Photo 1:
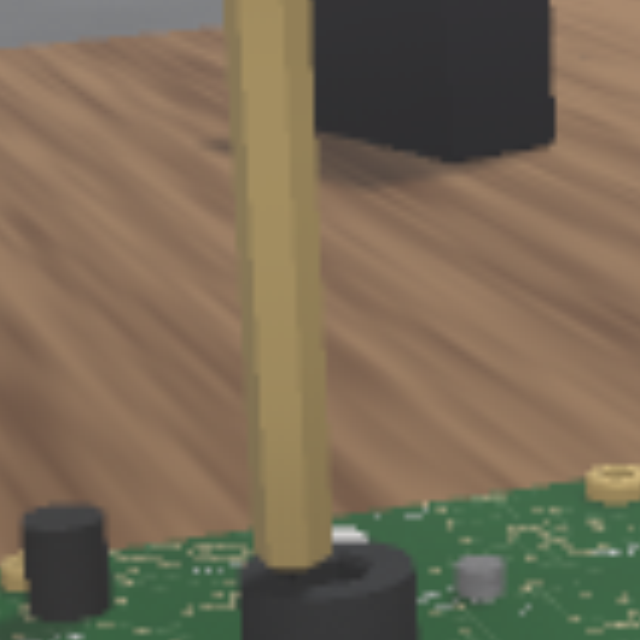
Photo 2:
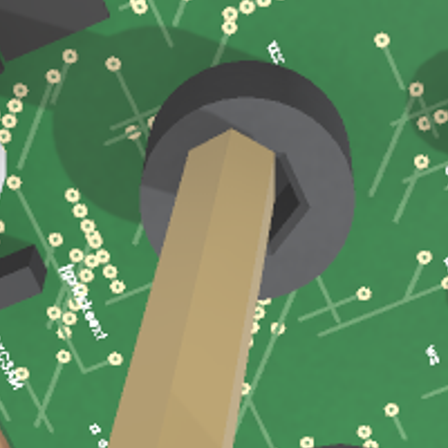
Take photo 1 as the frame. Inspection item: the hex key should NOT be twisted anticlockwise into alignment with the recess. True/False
False
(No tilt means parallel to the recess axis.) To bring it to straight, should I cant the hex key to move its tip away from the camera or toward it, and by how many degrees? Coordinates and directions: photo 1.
Tip toward the camera, 4°
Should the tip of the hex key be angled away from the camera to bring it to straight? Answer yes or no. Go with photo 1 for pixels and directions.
no
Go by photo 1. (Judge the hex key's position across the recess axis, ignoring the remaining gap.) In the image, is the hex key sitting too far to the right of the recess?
No
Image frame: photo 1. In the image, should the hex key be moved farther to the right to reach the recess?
Yes
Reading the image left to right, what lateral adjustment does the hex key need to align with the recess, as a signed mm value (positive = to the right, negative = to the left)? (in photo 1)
+2 mm
